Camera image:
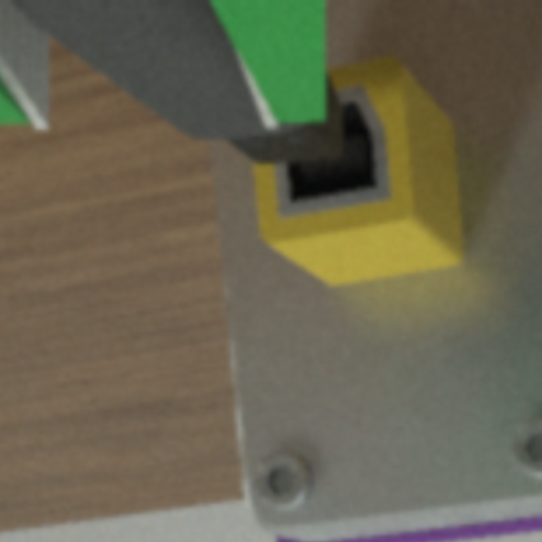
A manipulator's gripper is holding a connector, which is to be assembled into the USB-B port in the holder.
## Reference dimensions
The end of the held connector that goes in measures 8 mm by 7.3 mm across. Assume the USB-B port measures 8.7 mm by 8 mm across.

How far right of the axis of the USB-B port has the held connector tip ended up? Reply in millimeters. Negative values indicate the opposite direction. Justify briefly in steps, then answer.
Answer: Leading end at [300, 119], USB-B port at [329, 151]
Gap along the axis ≈ 5.9 mm
Pushed straight in, it lands at [325, 141]
Its miss has a component of 4.0 px left
Scale that way ≈ 10.21 px/mm
Offset = 4.0 / 10.21 = 0.4 mm
=> -0.4
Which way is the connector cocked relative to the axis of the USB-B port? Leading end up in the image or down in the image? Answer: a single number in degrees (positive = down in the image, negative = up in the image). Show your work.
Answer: Leading end at [300, 119]
20 mm back along its center line: [202, 31]
If it were straight, that would be at [199, 29]
The difference has a component of 2.4 px down in the image
At about 13.72 px/mm, that's 2.4 / 13.72 = 0.2 mm
Its back end leans asin(0.2 / 20) = 1° that way, so its leading end points up in the image
=> -1
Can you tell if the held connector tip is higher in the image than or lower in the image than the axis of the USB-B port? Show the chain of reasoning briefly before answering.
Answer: Leading end at [300, 119], USB-B port at [329, 151]
Gap along the axis ≈ 5.9 mm
Pushed straight in, it lands at [325, 141]
Its miss has a component of 10.3 px up in the image
Scale that way ≈ 11.31 px/mm
Offset = 10.3 / 11.31 = 0.9 mm
=> Higher
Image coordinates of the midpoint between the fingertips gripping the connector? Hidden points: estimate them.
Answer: [158, 16]
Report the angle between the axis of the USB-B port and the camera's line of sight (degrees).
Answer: 27
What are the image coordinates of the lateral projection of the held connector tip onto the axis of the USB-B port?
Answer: [304, 129]
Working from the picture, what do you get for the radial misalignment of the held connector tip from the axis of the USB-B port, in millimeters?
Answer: 1.0
